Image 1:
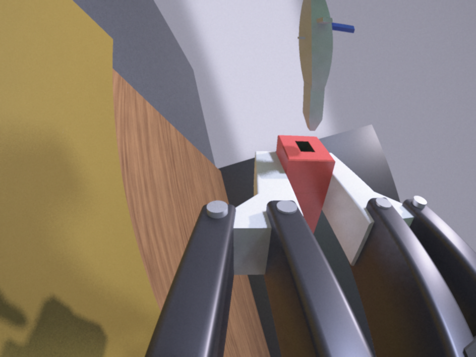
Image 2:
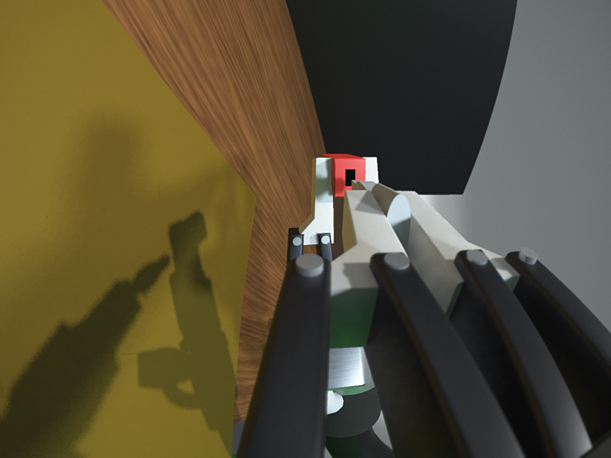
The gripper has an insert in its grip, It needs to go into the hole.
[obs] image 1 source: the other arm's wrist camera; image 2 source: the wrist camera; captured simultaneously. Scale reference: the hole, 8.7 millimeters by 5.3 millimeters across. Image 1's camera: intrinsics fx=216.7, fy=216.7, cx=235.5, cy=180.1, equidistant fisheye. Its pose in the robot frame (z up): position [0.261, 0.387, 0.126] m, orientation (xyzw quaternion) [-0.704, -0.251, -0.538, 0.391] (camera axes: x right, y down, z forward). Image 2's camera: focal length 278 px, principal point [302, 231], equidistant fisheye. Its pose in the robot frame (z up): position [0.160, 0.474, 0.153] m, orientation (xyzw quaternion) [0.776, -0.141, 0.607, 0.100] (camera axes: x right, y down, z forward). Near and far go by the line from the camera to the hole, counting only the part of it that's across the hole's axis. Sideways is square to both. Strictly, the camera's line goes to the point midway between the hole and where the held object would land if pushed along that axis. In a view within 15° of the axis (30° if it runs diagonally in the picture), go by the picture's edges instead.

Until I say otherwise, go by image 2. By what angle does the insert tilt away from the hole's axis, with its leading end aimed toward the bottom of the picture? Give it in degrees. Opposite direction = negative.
-3
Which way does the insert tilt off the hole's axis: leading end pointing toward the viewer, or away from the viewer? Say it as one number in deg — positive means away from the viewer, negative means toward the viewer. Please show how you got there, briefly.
If it were straight, the insert would be seen about 17° from end-on
It's seen about 14° from end-on
Its tail end leans 17 - 14 = 3° toward the viewer, so its leading end points away from the viewer
=> 3
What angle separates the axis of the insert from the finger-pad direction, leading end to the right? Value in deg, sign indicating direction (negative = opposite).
0
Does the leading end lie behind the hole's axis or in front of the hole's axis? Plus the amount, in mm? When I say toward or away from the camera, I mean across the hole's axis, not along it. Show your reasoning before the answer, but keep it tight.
Image 2: leading end at [354, 186], hole at [350, 177]
Image 1: leading end at [311, 128], hole at [304, 146]
Let g be the gap along the axis, d the offset away from image 2's camera, and s the offset downward in image 2
s ≈ 2.7 mm
In image 2 it looks 3.7 mm out along the axis: 0.27 g + 0.96 d - 0.03 s = 3.7
In image 1 it looks 5.9 mm out along the axis: 0.91 g - 0.08 d - 0.4 s = 5.9
Solving: g = 7.8 mm, d = 1.7 mm
=> Behind, 1.7 mm
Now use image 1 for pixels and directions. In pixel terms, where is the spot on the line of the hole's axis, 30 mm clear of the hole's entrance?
[315, 59]
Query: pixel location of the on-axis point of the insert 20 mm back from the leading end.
[314, 67]
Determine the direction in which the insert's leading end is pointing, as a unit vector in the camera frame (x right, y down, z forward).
[0.07, 0.81, 0.58]
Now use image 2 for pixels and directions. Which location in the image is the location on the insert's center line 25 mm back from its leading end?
[365, 197]
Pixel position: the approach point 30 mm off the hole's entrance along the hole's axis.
[367, 187]
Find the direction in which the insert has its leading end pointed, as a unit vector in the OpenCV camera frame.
[0.00, -0.33, 0.94]
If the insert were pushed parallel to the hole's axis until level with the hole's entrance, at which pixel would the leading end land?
[350, 184]
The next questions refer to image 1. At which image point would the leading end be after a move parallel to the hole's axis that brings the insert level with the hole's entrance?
[307, 150]
